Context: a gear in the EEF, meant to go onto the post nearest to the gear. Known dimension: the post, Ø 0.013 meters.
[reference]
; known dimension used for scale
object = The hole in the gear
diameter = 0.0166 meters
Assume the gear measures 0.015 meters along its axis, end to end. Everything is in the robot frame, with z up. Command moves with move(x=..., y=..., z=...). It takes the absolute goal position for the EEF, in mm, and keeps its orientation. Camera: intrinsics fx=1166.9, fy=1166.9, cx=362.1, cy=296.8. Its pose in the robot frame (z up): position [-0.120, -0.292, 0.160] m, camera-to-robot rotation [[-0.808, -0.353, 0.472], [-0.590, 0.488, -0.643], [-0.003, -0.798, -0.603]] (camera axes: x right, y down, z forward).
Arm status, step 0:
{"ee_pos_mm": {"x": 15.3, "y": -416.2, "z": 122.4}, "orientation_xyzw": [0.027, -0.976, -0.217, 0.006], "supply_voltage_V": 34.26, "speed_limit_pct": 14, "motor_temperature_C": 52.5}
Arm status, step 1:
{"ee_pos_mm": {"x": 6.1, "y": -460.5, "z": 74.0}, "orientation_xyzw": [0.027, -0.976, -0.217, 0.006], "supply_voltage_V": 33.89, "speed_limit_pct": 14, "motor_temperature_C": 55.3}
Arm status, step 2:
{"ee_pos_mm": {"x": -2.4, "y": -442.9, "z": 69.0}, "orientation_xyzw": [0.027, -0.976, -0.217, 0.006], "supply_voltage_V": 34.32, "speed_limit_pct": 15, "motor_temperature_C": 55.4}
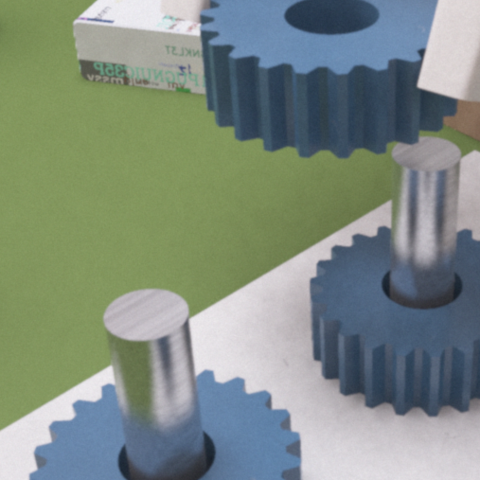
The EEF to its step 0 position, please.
move(x=15.3, y=-416.2, z=122.4)
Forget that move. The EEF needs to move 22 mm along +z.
move(x=-2.4, y=-442.9, z=91.0)
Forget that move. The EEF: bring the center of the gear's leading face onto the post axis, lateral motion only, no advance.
move(x=-16.2, y=-453.3, z=69.0)
